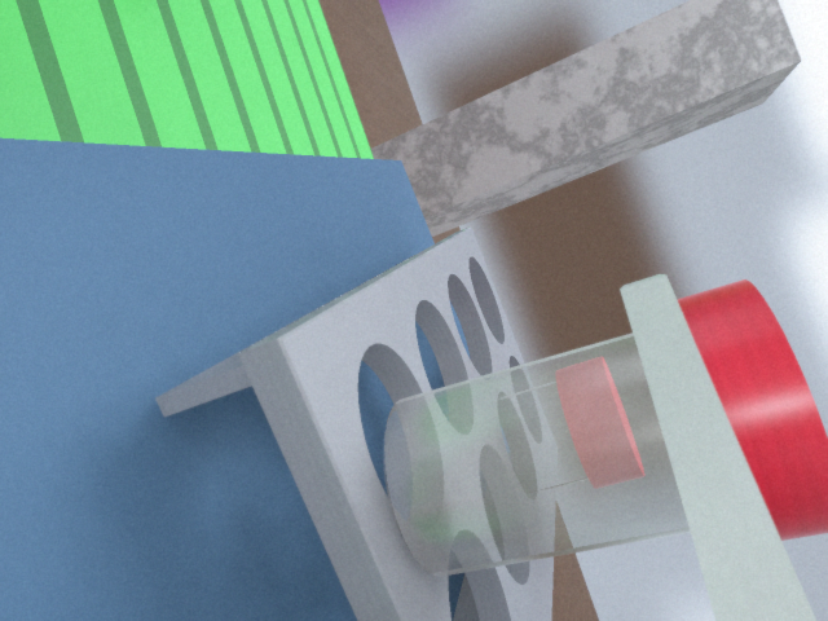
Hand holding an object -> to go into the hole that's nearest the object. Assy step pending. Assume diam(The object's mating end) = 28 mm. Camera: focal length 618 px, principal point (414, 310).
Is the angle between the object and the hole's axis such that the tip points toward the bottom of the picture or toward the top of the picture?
up
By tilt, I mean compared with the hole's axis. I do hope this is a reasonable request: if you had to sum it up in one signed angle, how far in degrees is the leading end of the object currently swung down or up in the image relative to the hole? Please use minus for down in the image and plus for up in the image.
+2°
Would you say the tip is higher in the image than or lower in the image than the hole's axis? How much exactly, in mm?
8.6 mm lower
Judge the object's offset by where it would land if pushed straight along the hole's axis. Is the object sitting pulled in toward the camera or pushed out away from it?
Pulled in toward the camera, 1.2 mm.
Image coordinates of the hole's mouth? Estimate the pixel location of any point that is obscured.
(405, 432)
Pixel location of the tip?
(420, 484)
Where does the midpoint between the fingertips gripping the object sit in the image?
(669, 369)
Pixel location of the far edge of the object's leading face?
(445, 474)
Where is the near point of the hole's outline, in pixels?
(365, 439)
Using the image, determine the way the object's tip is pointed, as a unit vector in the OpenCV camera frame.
[-0.90, 0.30, 0.32]
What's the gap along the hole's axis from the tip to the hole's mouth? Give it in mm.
0.6 mm
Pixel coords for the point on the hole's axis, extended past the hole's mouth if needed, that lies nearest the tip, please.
(408, 431)
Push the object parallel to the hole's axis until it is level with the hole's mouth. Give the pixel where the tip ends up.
(416, 485)
